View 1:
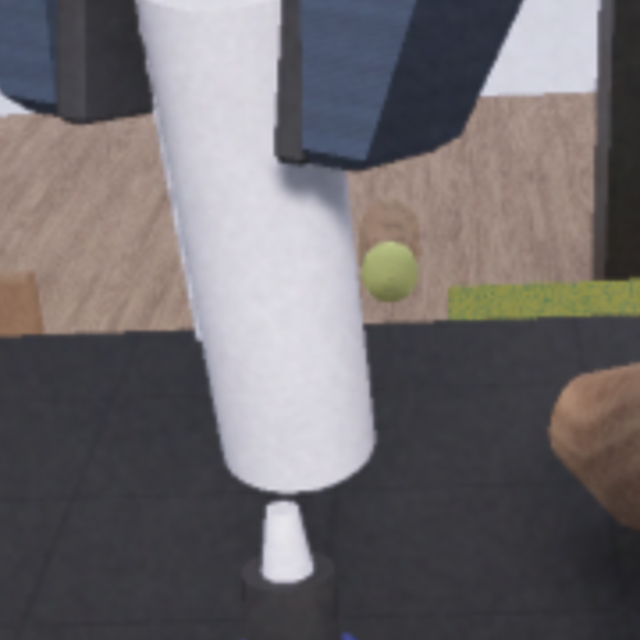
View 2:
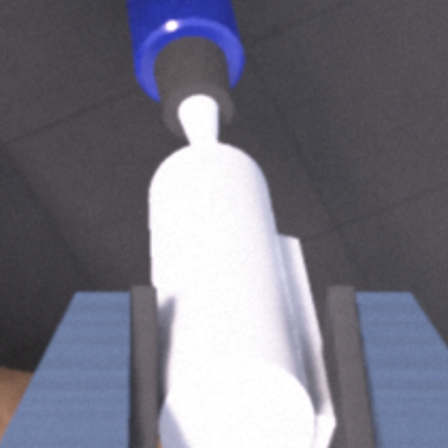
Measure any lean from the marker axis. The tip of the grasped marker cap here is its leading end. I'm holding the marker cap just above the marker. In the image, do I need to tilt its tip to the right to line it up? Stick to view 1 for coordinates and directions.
No
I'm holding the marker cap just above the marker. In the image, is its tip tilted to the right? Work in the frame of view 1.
Yes
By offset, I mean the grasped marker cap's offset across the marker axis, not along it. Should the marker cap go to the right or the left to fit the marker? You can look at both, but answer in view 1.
It should go to the left.
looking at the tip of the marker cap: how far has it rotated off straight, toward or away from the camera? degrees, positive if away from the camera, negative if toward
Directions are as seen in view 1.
+13°
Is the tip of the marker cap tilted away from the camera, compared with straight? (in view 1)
Yes
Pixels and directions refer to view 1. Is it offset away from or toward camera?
Away
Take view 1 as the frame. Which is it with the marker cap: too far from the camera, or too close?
Too far from the camera, 4 mm.
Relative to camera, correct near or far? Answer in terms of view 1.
Near
